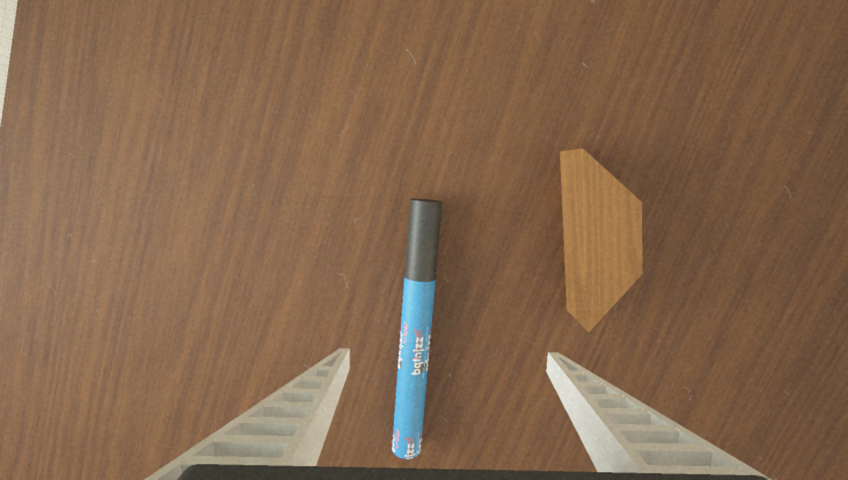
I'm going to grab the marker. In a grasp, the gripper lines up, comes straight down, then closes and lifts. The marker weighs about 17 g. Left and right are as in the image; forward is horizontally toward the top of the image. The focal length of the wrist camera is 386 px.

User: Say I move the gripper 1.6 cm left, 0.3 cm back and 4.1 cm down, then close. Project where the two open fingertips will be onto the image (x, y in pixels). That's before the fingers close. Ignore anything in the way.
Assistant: [335, 327] and [493, 330]

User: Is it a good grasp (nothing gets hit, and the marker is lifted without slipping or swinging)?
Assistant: Yes
